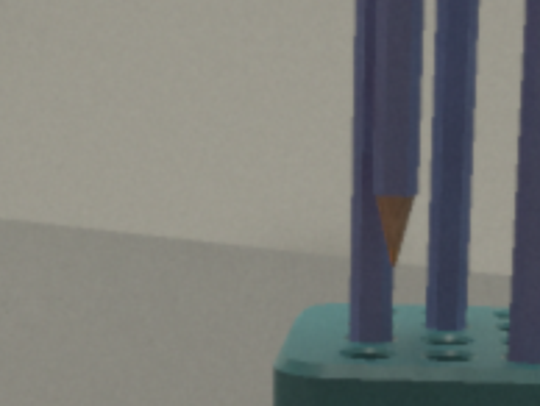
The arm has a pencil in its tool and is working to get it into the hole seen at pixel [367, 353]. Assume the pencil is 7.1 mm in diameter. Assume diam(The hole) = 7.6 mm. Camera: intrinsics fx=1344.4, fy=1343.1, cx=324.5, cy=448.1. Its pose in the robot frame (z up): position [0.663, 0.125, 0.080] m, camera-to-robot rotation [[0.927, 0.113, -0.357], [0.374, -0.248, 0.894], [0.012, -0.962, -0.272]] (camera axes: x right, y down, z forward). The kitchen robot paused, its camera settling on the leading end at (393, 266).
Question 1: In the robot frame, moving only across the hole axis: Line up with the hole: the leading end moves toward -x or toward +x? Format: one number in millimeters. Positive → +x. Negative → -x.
-2.7
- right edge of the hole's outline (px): (391, 353)

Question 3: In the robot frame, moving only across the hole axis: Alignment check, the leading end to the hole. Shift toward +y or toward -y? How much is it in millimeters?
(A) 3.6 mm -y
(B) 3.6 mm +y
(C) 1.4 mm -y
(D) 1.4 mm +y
A

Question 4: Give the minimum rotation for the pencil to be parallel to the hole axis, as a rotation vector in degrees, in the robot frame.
[0, 0, 0]
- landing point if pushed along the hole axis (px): (391, 350)
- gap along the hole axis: 13.5 mm
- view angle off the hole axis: 78 degrees
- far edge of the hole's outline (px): (367, 348)
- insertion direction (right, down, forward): [-0.01, 0.96, 0.27]
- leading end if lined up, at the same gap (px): (369, 267)

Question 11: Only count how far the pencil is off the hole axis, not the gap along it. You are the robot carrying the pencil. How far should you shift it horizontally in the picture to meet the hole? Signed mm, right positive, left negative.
-3.8 mm

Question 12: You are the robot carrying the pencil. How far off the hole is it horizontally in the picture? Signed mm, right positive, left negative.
+3.8 mm
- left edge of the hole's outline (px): (343, 352)
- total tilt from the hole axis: 0 degrees
